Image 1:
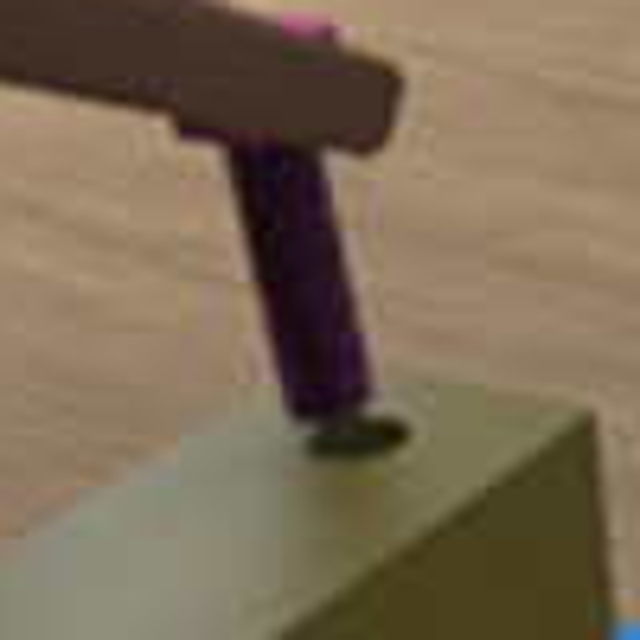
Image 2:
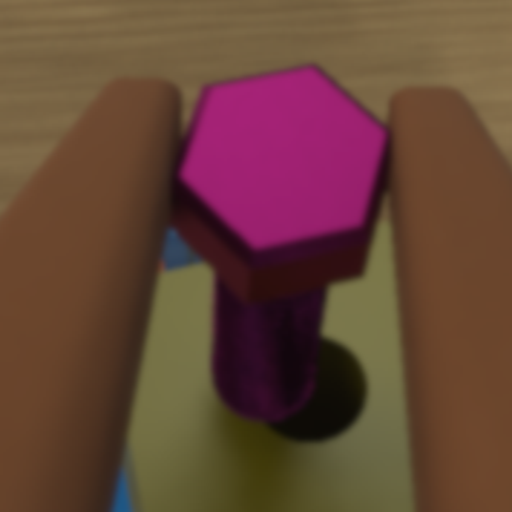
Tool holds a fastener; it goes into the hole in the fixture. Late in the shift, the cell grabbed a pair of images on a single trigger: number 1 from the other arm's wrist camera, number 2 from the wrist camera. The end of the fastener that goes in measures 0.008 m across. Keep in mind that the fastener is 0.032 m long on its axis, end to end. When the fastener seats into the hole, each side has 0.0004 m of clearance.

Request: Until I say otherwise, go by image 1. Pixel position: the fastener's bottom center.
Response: (330, 403)
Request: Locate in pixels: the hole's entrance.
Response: (357, 438)
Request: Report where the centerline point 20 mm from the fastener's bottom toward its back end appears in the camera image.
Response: (279, 183)
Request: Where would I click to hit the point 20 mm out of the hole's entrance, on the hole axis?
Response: (324, 205)
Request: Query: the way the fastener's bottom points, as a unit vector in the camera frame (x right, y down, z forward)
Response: [0.15, 0.83, 0.54]
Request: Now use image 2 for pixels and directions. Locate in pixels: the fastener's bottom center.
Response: (262, 371)
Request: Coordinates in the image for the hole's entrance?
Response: (309, 387)
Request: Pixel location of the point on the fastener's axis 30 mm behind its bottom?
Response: (283, 168)
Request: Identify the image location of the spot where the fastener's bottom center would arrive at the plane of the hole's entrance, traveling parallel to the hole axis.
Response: (262, 385)
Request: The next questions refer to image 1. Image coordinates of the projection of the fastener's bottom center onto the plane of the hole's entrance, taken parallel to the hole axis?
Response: (334, 426)
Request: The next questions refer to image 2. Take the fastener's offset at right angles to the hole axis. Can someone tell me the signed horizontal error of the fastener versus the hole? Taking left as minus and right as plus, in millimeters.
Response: -3.5 mm
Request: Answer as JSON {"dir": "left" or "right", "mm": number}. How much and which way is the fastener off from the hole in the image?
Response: {"dir": "left", "mm": 3.5}
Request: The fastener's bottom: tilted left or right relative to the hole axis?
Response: left
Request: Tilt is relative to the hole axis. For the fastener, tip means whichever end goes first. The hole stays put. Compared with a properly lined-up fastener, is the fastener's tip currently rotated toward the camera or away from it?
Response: The tip is rotated 6.2° away from the camera.
